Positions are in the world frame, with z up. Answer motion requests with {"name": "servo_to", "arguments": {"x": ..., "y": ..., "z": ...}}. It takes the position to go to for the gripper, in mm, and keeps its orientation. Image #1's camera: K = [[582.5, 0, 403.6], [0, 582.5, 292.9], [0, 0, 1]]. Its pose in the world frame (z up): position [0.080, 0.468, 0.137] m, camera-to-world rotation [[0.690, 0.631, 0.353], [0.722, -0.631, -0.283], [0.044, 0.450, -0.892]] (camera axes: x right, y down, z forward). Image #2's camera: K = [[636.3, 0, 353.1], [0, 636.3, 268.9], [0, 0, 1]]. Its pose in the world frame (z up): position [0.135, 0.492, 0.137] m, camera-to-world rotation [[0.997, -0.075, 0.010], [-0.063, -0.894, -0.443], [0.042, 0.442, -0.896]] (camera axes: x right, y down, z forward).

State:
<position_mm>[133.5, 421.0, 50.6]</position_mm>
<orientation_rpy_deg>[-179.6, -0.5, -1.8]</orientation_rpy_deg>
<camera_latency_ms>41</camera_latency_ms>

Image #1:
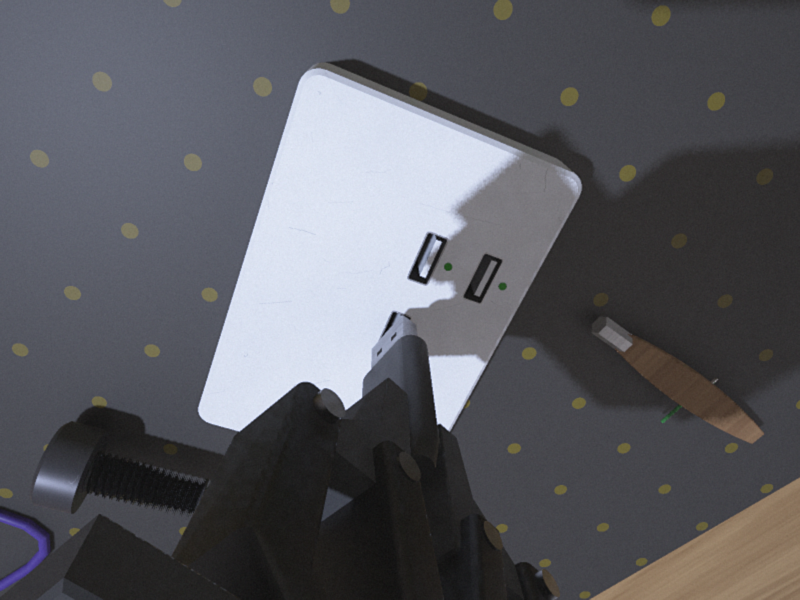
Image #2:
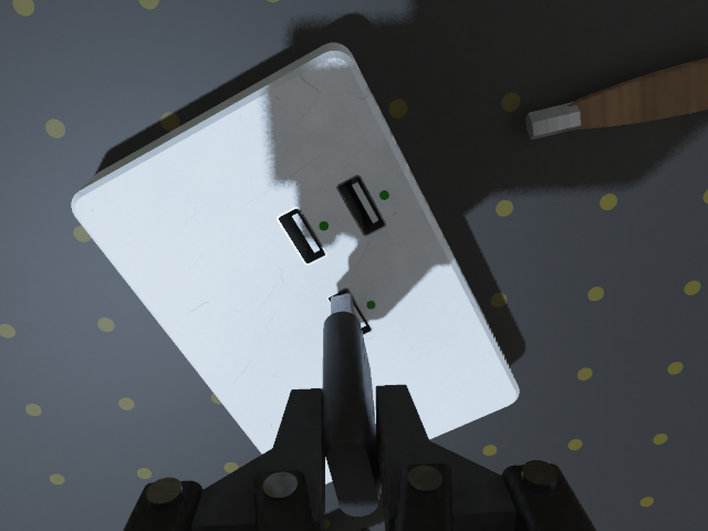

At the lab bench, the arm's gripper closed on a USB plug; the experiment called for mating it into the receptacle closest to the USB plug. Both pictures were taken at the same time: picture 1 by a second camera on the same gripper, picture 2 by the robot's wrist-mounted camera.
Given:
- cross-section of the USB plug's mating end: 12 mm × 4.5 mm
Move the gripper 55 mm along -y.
{"name": "servo_to", "arguments": {"x": 133.5, "y": 366.0, "z": 50.6}}
